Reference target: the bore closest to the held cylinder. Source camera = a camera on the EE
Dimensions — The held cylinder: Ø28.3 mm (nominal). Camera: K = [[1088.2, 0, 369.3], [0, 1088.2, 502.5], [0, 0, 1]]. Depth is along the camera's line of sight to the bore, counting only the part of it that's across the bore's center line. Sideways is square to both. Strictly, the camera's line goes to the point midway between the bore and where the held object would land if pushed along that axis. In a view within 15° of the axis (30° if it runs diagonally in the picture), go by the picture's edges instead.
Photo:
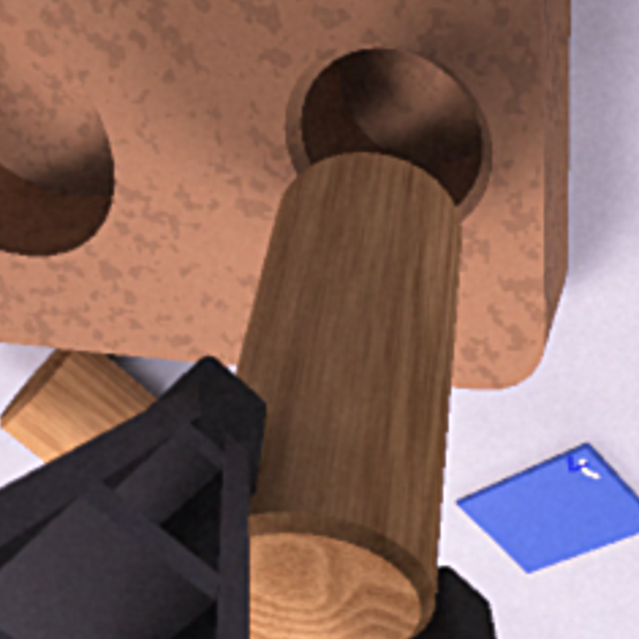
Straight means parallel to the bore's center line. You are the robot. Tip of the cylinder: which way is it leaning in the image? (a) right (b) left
b
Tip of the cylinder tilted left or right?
Left
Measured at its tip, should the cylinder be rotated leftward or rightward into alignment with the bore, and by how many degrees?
Rightward, 11°
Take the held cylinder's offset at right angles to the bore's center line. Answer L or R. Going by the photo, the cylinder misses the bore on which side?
R
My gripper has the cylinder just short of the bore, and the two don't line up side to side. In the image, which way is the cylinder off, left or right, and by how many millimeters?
Right, 4 mm
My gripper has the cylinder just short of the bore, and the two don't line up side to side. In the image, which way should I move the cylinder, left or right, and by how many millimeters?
Left, 4 mm
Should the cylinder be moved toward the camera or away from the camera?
toward the camera
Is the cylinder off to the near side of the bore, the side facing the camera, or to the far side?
far
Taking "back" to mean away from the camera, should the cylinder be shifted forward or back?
forward
